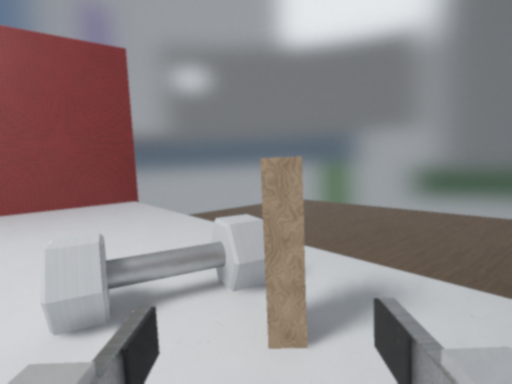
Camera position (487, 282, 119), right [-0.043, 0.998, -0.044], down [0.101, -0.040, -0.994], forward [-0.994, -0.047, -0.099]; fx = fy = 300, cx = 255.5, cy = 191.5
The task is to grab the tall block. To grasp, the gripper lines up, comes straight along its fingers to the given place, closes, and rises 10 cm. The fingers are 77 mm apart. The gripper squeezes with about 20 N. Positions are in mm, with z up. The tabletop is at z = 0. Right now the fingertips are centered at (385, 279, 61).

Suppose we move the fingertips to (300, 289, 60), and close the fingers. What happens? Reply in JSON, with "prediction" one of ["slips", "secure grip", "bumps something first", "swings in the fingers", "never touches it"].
{"prediction": "secure grip"}

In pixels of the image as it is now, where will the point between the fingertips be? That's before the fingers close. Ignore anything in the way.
(283, 254)

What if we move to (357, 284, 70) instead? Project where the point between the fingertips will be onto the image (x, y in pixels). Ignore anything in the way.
(276, 271)

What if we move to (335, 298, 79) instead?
(301, 237)

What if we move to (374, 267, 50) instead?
(237, 336)

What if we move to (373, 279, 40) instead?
(268, 359)

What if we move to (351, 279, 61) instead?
(266, 286)

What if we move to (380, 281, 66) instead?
(271, 303)

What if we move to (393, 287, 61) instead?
(288, 338)
